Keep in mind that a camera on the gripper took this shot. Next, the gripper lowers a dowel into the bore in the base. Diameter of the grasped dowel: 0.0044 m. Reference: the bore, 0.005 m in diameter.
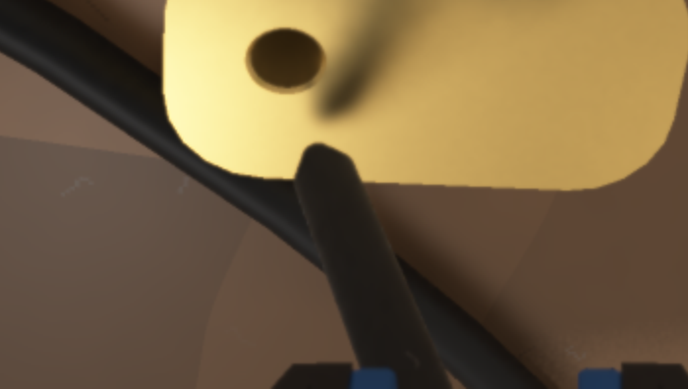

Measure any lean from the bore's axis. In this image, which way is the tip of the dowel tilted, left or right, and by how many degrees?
Left, 17 degrees

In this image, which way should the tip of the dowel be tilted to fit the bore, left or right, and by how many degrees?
Right, 17 degrees

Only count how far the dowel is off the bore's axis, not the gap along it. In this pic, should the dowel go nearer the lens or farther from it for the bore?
Nearer

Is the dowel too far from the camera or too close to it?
Too far from the camera, by 6.0 mm.

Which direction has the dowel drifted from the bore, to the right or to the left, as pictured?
It has drifted to the right.
